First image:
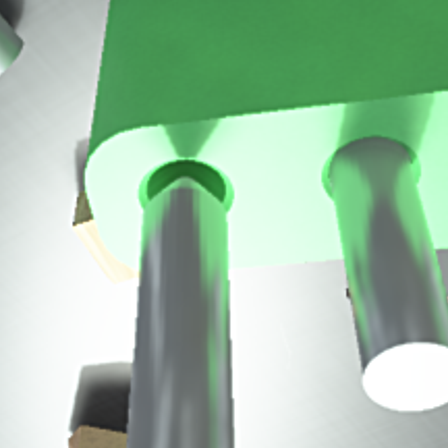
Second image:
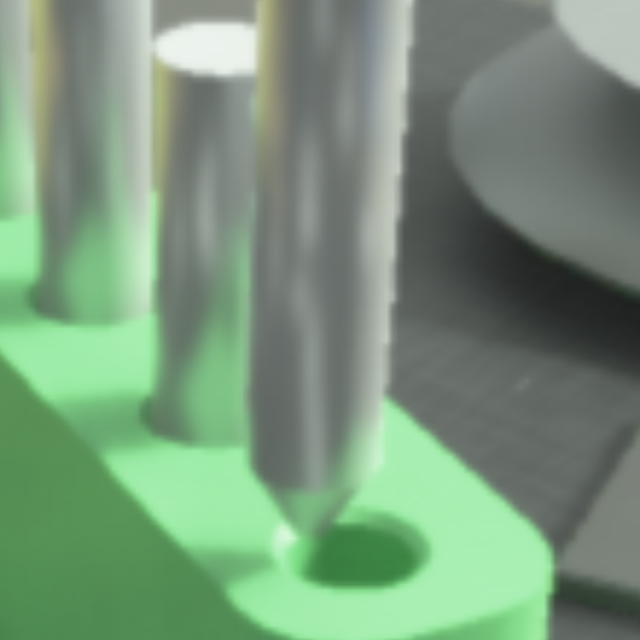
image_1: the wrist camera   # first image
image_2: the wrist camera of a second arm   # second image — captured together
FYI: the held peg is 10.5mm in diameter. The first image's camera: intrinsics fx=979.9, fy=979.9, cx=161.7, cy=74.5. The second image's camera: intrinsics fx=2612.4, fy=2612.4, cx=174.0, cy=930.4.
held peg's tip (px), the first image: [185, 185]
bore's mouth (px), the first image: [186, 195]
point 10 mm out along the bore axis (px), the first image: [185, 249]
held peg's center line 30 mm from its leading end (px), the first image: [182, 380]
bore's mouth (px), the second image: [351, 547]
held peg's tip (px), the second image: [308, 529]
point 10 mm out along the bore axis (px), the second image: [358, 435]
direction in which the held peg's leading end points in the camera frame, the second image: [-0.01, 0.77, 0.64]
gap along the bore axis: 2.4 mm
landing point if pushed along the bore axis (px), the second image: [307, 555]
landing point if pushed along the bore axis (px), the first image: [185, 173]
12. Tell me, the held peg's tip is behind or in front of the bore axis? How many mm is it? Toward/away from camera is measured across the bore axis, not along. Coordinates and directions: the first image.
in front, 3.8 mm
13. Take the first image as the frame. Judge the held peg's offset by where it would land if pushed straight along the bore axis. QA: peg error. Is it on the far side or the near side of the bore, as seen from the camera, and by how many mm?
Near side, 3.8 mm
